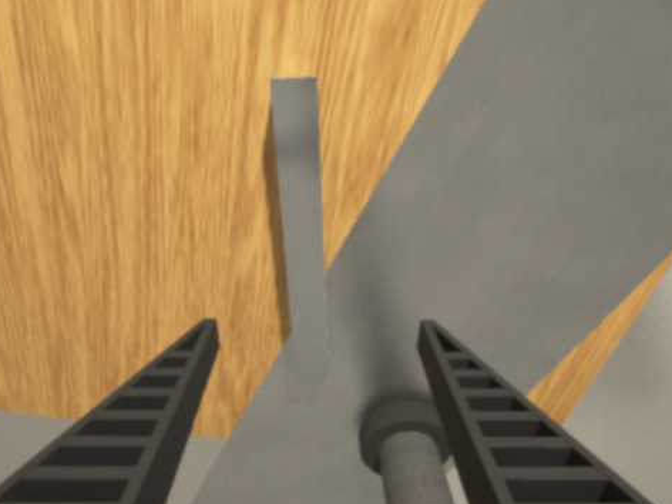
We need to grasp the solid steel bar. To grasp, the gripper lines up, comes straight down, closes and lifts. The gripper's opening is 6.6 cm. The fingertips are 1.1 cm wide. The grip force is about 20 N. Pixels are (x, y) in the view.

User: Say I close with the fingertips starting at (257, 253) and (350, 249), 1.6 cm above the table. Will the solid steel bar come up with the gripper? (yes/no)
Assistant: yes
